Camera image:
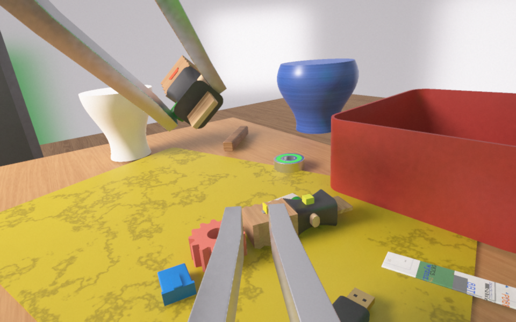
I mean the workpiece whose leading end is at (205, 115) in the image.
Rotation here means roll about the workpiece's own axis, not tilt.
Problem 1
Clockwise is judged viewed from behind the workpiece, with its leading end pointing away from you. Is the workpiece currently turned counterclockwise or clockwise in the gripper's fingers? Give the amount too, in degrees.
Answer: clockwise, 13°
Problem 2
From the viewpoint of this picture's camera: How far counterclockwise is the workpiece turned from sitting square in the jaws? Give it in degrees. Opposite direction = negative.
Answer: 13
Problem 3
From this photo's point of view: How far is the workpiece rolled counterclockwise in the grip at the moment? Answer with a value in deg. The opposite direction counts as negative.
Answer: 13
